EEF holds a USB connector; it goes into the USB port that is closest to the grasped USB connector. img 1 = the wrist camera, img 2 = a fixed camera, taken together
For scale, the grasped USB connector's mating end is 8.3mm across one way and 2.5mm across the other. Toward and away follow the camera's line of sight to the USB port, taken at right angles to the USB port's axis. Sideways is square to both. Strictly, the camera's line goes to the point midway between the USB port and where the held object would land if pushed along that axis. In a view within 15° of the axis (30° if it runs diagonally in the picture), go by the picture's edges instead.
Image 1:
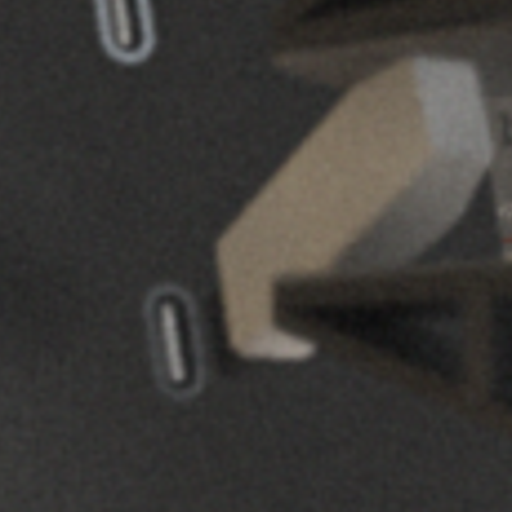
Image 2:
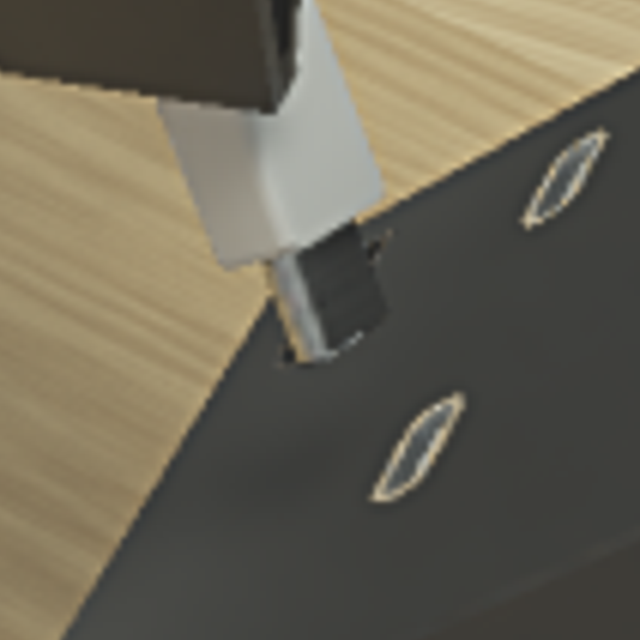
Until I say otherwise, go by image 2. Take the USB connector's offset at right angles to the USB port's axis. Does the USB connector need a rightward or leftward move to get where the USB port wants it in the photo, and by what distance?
Leftward, 0.7 mm
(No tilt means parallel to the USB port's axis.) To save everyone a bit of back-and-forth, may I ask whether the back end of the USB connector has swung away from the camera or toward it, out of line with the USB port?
Away
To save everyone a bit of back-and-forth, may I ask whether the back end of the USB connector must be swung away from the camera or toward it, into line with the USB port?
Toward
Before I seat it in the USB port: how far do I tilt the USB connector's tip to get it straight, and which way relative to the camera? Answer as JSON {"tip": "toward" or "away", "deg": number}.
{"tip": "away", "deg": 6}
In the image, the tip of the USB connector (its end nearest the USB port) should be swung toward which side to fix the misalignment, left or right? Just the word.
right
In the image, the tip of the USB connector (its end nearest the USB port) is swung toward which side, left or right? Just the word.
left
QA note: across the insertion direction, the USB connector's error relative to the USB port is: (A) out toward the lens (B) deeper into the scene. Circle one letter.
A
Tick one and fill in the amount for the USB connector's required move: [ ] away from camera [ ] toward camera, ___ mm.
Away from camera, 1.9 mm
